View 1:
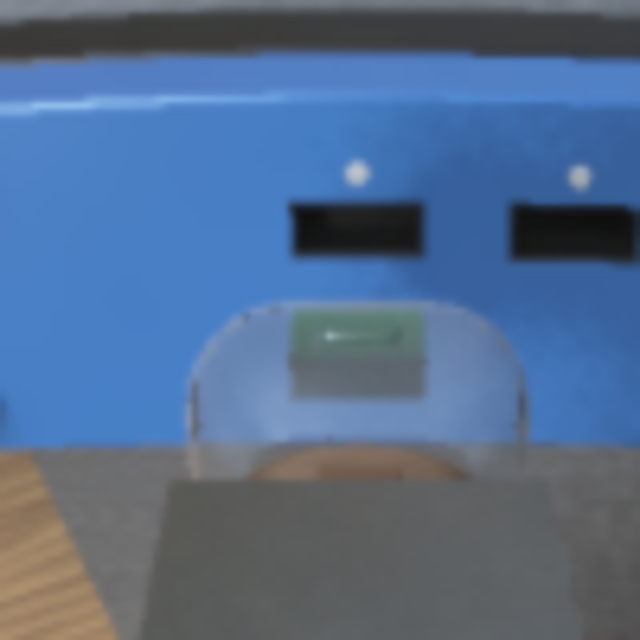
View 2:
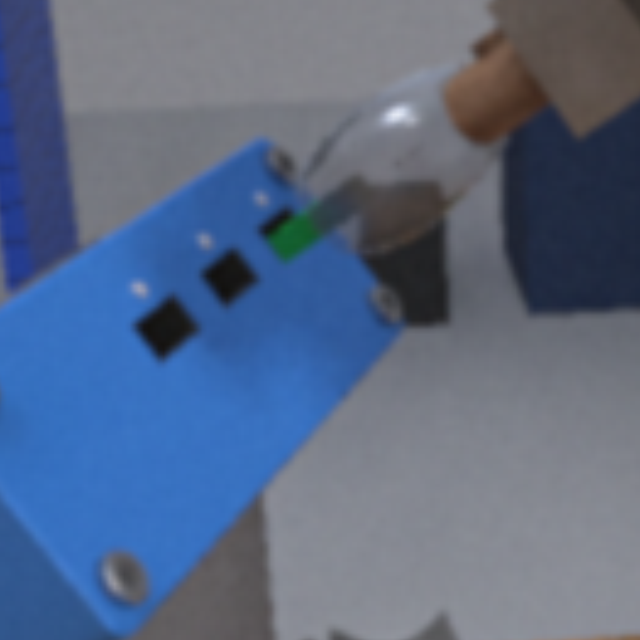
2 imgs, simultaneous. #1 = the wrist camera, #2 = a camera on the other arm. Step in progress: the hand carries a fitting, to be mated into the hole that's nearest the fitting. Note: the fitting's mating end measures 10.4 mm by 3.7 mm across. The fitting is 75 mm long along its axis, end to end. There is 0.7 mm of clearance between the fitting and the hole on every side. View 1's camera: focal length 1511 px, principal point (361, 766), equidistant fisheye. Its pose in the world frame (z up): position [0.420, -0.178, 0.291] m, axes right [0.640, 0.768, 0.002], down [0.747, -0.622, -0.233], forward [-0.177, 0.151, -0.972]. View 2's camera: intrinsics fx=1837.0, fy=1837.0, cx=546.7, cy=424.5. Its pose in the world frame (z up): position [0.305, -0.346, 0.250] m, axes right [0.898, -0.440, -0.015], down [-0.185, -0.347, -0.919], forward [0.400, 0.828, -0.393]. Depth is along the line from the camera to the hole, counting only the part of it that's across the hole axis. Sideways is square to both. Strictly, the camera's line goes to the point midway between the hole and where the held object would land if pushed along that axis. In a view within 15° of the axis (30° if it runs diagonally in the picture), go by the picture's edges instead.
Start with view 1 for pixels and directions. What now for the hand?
It's lined up and straight, so push it straight in.
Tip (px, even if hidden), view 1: (358, 322)
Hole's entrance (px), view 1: (357, 230)
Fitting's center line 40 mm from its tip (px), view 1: (359, 595)
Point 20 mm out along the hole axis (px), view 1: (358, 313)
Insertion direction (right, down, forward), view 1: [0.00, -0.65, 0.76]
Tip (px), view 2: (290, 240)
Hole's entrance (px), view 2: (167, 327)
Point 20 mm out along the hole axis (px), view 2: (280, 247)
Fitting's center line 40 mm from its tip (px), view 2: (544, 59)
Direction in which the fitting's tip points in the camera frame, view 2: [-0.78, 0.47, 0.41]
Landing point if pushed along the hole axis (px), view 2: (167, 327)
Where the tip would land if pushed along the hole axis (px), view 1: (357, 230)

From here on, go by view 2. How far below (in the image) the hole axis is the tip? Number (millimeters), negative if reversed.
0.0

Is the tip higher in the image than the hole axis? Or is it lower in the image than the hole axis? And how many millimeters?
0.0 mm
